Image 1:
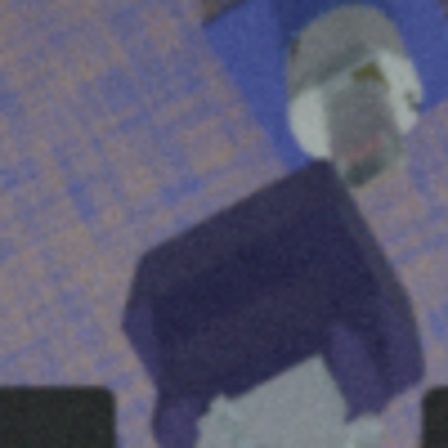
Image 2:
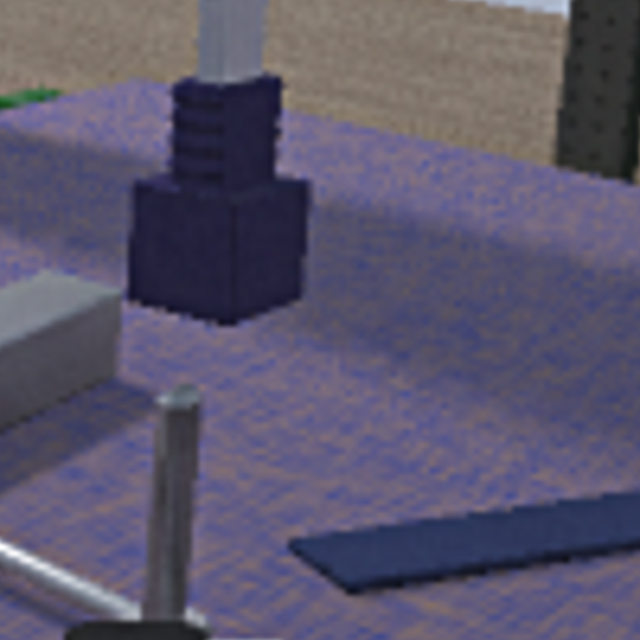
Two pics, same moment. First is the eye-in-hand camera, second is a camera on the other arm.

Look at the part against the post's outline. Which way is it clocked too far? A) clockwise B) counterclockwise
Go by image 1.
A
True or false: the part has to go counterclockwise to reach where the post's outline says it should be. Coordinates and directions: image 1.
True.
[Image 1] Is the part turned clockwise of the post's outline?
Yes.
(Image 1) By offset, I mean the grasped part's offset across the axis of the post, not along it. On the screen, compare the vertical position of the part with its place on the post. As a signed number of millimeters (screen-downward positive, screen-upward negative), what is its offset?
+7.9 mm
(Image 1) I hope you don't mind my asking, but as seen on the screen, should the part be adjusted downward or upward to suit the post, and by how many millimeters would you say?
Upward, 7.9 mm
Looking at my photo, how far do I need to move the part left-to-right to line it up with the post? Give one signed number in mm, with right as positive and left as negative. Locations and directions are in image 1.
+8.2 mm
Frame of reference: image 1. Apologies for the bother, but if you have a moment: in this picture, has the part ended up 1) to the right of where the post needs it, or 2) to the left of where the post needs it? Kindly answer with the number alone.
2
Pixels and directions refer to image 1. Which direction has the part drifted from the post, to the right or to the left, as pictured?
It has drifted to the left.
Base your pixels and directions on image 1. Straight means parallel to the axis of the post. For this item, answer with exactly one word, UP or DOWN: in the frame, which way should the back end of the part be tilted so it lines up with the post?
UP
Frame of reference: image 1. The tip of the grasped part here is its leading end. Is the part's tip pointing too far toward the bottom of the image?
No
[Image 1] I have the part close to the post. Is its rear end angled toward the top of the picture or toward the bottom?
Bottom
